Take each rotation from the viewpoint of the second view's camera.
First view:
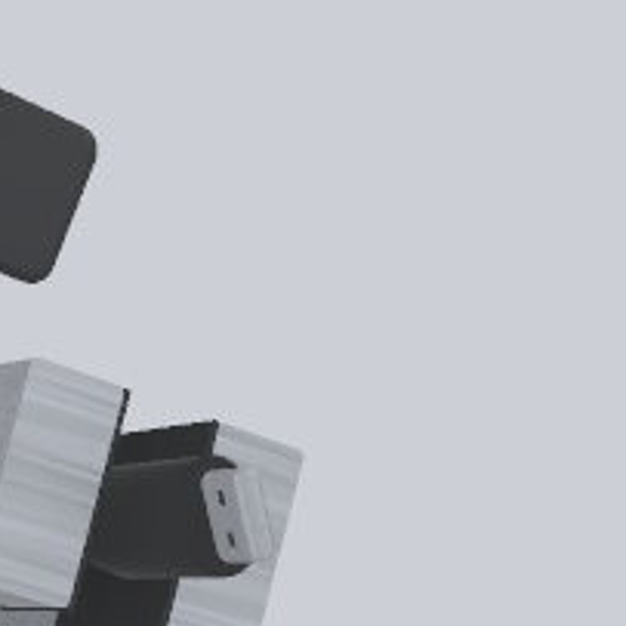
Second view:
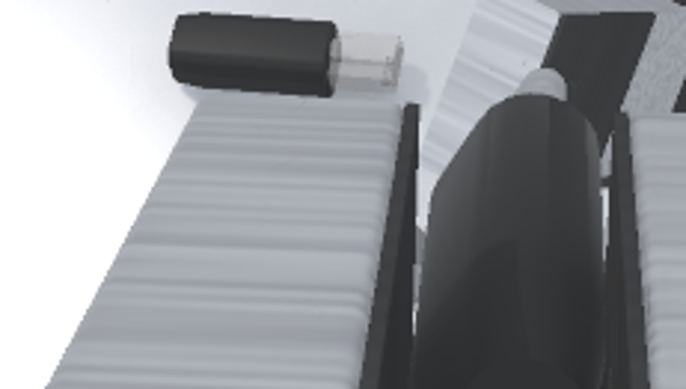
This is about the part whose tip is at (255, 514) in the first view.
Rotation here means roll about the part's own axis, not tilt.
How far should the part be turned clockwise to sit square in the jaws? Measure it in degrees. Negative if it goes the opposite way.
-30

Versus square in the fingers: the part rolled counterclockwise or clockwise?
clockwise
